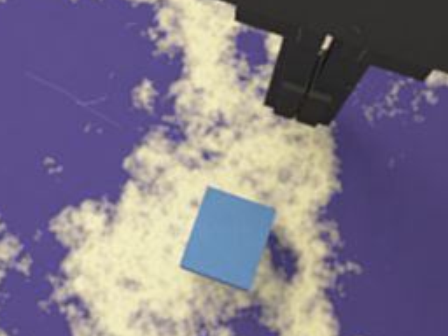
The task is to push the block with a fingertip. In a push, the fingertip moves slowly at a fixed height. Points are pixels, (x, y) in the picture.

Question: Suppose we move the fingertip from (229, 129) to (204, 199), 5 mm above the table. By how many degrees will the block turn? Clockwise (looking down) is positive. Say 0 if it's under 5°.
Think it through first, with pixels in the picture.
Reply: In the picture, it goes mostly down.
The center of mass is at (227, 239).
The push's line passes left of the center of mass.
Pushing down, left of the center of mass, turns it counterclockwise.
Answer: -15
